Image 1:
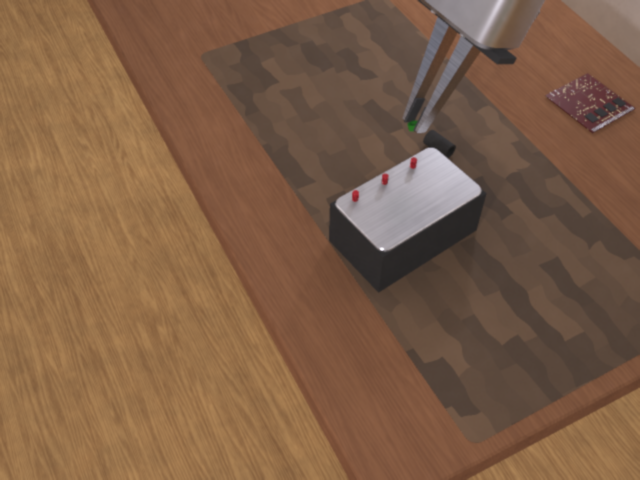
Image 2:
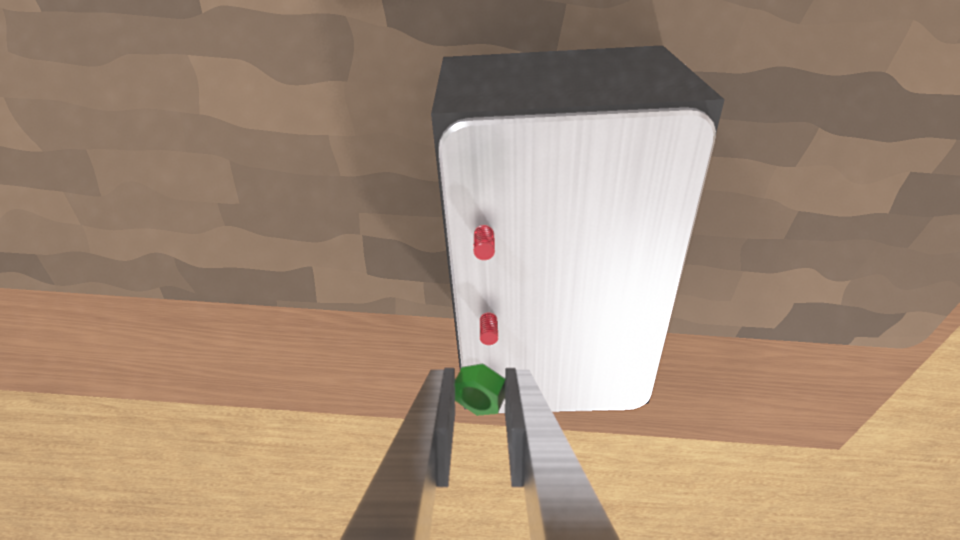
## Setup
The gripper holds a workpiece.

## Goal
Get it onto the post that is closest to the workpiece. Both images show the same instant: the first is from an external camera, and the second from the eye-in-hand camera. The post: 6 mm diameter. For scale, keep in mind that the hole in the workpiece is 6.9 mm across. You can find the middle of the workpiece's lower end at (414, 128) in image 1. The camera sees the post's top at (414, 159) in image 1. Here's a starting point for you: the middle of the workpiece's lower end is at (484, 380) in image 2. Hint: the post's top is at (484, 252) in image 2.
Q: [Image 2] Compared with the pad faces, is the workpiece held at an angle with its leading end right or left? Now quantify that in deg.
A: Right, 22°
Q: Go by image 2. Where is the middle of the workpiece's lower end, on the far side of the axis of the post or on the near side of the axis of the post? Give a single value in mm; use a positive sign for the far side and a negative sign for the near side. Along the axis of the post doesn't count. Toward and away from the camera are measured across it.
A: 4.8
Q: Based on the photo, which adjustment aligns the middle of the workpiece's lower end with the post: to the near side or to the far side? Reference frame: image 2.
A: Near side
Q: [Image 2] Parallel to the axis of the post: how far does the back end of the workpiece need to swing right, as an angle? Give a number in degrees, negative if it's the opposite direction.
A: 22
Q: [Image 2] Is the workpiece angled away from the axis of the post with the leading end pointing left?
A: No
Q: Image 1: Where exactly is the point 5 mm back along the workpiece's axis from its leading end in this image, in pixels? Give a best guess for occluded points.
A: (413, 123)
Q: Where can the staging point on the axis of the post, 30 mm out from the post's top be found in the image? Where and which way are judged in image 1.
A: (417, 134)
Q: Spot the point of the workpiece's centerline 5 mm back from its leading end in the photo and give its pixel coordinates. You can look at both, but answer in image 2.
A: (475, 398)
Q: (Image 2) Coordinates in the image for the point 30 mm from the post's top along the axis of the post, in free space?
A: (485, 332)
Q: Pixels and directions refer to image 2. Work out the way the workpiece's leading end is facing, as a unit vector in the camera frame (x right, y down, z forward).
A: [0.37, -0.57, 0.73]
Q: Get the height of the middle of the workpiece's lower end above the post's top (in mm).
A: 39.4 mm
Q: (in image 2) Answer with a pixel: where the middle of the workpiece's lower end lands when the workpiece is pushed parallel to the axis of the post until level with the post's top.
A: (483, 266)
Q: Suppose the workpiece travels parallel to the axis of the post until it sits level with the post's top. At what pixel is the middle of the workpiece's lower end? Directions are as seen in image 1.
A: (409, 161)
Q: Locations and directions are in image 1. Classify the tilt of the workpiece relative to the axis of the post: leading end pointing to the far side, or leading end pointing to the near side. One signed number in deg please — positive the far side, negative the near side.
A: -16
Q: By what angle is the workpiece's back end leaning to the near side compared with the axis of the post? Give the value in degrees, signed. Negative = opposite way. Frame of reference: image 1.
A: -16
